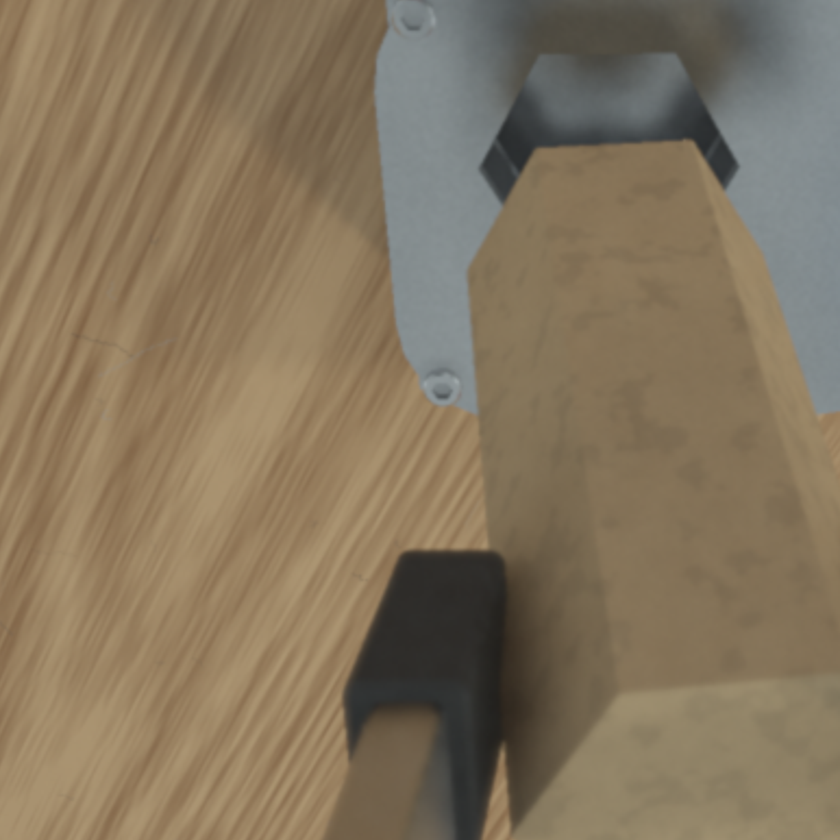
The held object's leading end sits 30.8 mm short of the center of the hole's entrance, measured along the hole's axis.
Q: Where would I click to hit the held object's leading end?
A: [616, 261]
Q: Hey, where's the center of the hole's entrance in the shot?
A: [609, 167]
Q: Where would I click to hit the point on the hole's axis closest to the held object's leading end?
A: [615, 261]
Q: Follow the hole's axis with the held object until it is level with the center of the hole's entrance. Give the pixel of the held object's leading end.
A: [610, 167]
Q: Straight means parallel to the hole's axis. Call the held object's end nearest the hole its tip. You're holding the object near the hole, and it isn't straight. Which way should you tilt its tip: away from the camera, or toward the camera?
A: away
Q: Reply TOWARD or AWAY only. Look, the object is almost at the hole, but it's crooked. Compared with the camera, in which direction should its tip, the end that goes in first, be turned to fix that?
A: AWAY
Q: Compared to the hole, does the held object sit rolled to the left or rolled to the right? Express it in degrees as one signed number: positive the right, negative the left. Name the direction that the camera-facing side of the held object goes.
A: -1
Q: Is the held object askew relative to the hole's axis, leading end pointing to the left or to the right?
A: Left
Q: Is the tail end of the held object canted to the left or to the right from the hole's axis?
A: Right
